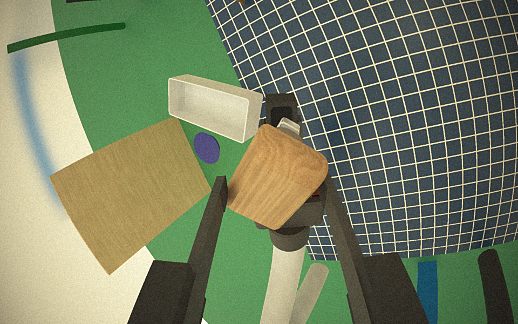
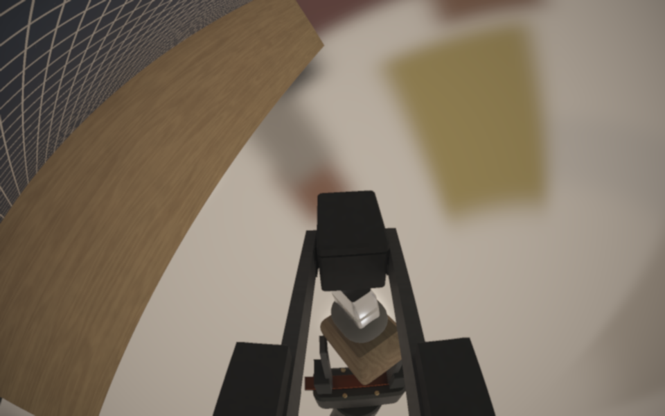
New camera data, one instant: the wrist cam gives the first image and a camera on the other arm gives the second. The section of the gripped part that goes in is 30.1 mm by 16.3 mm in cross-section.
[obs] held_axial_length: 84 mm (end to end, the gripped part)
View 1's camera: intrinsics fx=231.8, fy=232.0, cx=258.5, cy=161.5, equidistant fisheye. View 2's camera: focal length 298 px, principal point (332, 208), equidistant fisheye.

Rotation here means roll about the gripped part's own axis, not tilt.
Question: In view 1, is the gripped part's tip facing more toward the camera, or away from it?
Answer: away

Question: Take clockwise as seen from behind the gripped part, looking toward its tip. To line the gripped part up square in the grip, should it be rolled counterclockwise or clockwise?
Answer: counterclockwise

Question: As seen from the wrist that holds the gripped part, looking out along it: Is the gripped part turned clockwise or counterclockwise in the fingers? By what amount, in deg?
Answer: 30 deg clockwise
